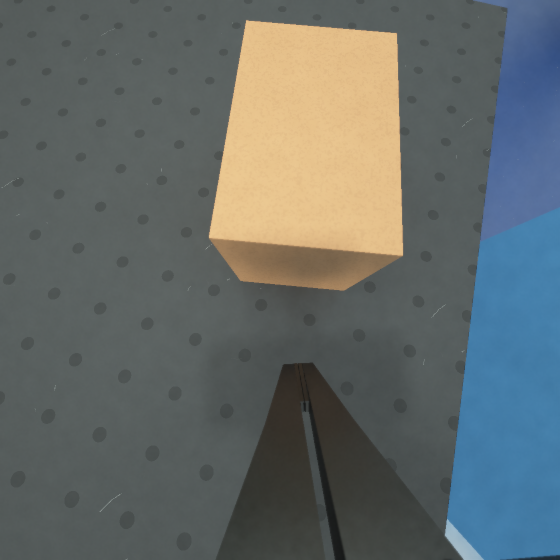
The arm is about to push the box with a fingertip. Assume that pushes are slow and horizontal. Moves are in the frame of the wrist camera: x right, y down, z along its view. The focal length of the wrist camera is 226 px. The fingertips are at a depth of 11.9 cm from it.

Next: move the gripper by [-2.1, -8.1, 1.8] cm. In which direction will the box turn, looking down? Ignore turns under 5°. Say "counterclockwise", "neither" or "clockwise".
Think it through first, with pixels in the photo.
The push goes from [297, 367] to [260, 221].
In the photo, it goes mostly up.
The center of mass is at [304, 180]. Projected to the push's height, it's at [305, 173].
The push's line passes left of the center of mass.
Pushing up, left of the center of mass, turns it clockwise.
Answer: clockwise
